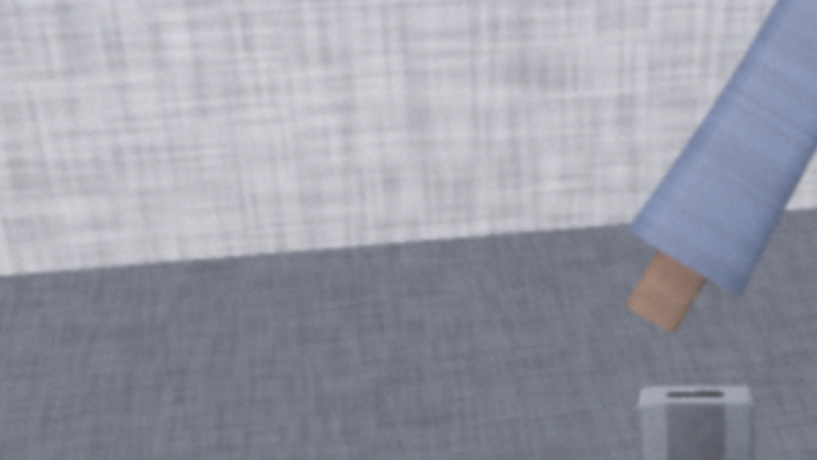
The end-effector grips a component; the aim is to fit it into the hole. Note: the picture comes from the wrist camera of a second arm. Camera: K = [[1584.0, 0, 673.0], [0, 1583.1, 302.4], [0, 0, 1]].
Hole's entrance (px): (695, 394)
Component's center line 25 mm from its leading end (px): (789, 85)
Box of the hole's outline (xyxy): [666, 391, 725, 398]
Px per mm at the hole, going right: 10.5
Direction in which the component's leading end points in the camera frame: [-0.51, 0.86, 0.07]
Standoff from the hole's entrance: 8 mm
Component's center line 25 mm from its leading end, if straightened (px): (644, 45)
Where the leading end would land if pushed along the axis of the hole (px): (651, 402)
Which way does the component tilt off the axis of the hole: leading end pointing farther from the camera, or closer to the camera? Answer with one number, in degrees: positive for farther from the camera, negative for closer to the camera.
-5.1
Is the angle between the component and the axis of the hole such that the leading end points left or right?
Left
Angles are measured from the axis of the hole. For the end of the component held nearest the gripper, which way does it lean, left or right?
right
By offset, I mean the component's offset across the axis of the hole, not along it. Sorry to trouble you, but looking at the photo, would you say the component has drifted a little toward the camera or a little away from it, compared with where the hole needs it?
toward
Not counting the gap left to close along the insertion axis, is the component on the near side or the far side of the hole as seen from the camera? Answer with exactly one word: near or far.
near
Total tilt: 32.2°
